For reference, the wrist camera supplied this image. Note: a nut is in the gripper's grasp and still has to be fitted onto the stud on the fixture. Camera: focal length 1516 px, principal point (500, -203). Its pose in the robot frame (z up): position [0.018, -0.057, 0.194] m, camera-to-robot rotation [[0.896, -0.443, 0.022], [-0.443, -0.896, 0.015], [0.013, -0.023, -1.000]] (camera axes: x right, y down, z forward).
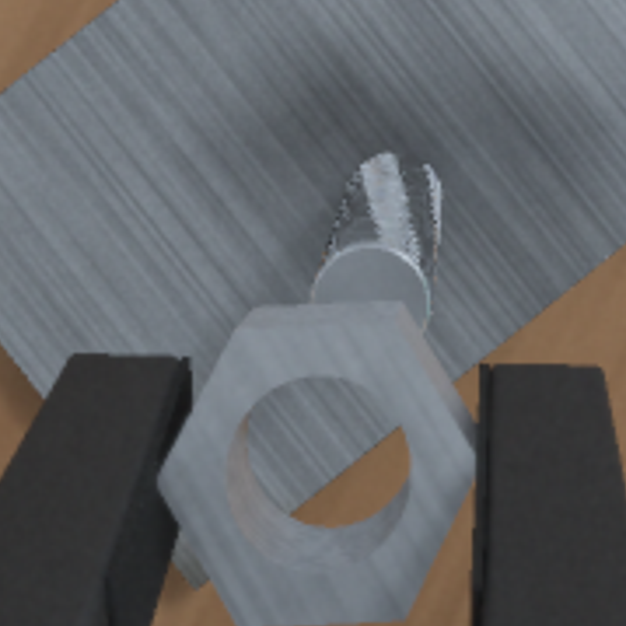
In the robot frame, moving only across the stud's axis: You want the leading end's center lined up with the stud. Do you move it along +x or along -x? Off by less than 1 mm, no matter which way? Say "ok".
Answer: ok

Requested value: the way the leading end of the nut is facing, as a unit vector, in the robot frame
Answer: [-0.07, -0.13, -0.99]

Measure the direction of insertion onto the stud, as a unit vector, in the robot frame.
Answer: [0.00, 0.00, -1.00]

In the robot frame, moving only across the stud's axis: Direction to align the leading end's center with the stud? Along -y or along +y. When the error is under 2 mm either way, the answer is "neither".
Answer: neither

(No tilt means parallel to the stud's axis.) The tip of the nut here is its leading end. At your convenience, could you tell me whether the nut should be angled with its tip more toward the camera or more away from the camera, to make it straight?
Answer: Toward

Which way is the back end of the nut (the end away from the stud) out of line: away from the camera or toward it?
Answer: Toward it

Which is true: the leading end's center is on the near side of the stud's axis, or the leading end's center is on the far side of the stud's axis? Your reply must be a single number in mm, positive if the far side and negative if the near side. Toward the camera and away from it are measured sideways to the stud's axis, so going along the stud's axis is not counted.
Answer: 0

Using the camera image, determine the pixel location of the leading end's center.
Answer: (332, 436)

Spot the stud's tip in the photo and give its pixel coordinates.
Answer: (370, 305)

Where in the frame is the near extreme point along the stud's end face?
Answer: (384, 246)

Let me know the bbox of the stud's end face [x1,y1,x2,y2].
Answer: [309, 244, 430, 366]

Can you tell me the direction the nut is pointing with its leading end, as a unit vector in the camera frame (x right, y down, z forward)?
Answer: [-0.02, 0.17, 0.98]

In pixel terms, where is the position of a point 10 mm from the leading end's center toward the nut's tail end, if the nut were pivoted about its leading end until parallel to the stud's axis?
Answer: (317, 495)

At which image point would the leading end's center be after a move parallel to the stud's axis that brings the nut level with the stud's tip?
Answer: (364, 306)

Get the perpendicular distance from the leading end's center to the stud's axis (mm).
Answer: 1
